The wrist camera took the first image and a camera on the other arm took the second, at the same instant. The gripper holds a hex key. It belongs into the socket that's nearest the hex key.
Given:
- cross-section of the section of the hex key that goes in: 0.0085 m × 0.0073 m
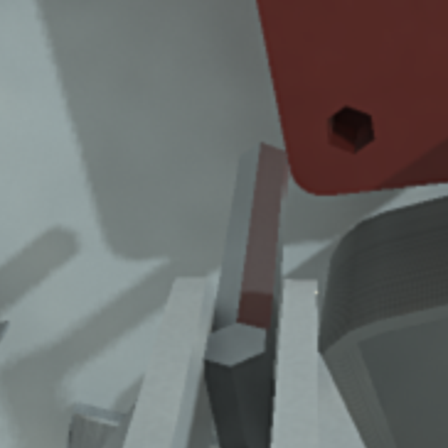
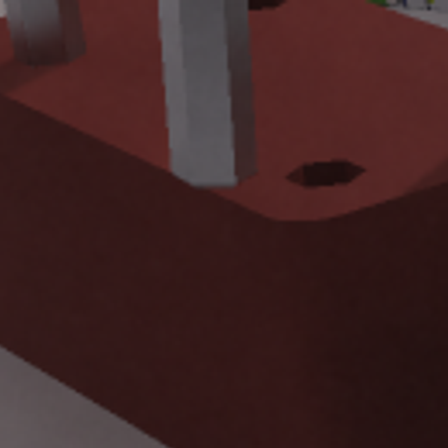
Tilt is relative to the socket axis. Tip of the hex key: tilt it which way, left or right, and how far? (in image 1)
5° to the right
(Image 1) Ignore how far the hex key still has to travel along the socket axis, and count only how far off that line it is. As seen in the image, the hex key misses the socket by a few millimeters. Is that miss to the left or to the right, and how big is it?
To the left, 12.1 mm
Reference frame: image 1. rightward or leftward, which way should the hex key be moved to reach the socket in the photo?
rightward
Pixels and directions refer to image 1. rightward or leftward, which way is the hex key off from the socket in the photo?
leftward
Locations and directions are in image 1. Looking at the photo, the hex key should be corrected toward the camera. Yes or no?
Yes
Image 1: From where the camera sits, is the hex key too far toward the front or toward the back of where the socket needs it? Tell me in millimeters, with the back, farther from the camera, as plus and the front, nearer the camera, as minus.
+7.6 mm
